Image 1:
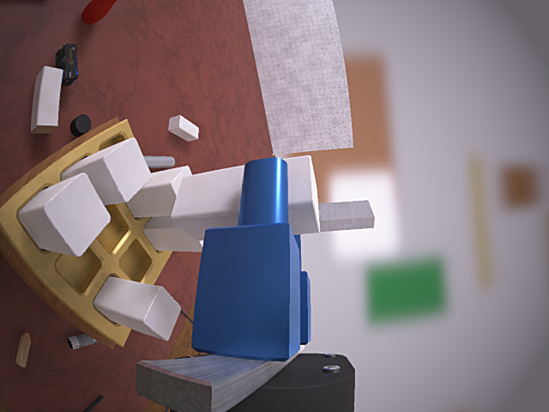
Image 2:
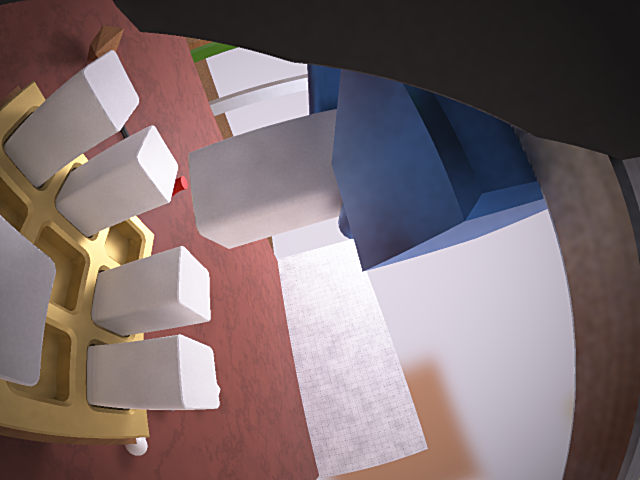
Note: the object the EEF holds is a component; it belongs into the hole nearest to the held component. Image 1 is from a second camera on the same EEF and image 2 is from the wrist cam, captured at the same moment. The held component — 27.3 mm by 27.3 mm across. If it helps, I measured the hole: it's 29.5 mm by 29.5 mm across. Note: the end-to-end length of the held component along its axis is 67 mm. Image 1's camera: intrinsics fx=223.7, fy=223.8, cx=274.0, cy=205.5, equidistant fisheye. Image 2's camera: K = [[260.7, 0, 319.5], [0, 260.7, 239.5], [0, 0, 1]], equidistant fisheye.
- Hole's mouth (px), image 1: (112, 226)
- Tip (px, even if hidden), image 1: (190, 209)
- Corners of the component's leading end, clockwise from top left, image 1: (183, 175), (206, 201), (198, 241), (170, 219)
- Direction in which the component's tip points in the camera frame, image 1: [-0.97, 0.10, 0.24]
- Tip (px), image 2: (208, 204)
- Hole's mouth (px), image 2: (60, 267)
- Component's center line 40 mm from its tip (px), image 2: (326, 168)
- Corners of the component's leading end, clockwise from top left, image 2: (187, 151), (217, 184), (229, 248), (196, 232)
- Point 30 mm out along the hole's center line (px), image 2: (98, 251)
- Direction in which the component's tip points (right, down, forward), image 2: [-0.96, 0.28, -0.05]
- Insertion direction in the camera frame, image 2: [-0.97, 0.26, -0.02]
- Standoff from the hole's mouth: 77.4 mm
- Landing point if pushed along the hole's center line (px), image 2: (69, 258)
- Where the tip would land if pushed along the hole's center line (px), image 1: (109, 216)
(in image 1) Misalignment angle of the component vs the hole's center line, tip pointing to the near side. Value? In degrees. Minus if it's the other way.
-1
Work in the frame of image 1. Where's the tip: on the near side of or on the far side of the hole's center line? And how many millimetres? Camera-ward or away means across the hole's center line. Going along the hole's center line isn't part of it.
Near side, 1.4 mm
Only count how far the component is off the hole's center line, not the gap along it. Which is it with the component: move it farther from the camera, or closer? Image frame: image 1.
Move it farther from the camera, 1.4 mm.
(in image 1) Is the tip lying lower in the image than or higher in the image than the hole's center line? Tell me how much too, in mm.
Higher, 7.8 mm
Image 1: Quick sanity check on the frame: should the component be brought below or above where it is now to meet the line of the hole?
Below
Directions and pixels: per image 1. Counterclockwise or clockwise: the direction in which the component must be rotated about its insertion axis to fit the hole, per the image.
clockwise
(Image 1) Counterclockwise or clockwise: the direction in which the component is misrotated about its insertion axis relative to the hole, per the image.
counterclockwise
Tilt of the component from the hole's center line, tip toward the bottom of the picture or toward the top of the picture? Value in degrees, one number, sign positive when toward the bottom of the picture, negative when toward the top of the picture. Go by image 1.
+2
